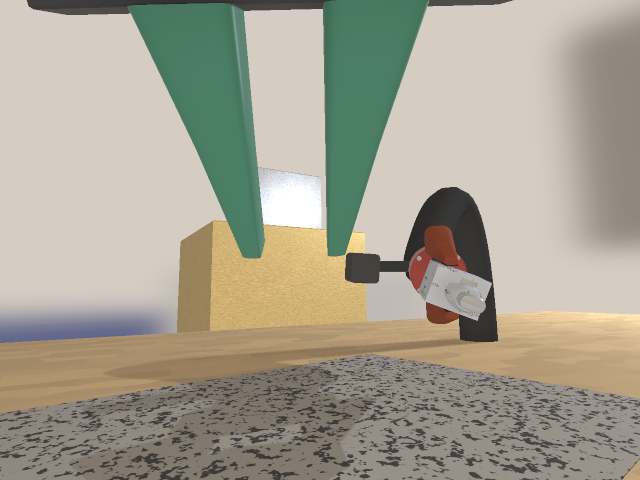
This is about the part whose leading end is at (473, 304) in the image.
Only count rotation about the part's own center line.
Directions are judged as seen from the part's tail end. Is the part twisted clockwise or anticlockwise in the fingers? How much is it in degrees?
21.2° anticlockwise

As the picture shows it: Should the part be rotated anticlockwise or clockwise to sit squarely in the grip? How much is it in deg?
21.2° anticlockwise

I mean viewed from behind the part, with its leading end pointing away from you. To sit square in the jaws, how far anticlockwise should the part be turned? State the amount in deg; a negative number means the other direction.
-21.2
